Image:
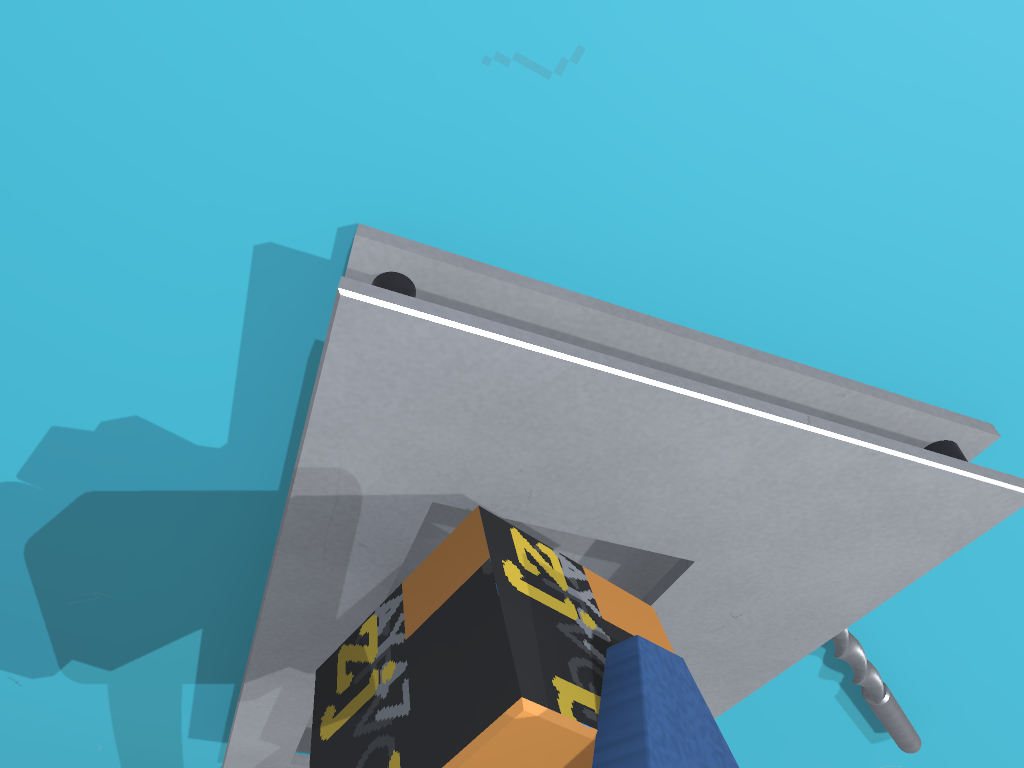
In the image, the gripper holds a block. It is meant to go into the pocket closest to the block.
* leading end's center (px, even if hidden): (489, 634)
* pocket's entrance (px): (519, 601)
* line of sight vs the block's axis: 50 degrees
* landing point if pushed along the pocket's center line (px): (491, 590)
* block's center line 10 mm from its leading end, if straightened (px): (487, 707)
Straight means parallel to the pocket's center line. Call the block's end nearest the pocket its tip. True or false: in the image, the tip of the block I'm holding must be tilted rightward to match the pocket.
True
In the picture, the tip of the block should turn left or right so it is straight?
right
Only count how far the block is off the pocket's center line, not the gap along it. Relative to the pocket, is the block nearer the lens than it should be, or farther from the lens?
Nearer
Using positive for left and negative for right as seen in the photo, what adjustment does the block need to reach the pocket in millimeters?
-4.3 mm
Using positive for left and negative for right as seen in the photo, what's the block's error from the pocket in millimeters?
+4.3 mm
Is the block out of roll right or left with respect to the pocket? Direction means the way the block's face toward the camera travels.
right
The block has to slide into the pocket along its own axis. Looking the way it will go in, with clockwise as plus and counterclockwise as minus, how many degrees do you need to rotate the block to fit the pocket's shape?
-23°
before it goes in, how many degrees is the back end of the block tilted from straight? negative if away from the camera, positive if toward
+14°
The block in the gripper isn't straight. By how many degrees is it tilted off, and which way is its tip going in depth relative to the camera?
14°, tip away from the camera
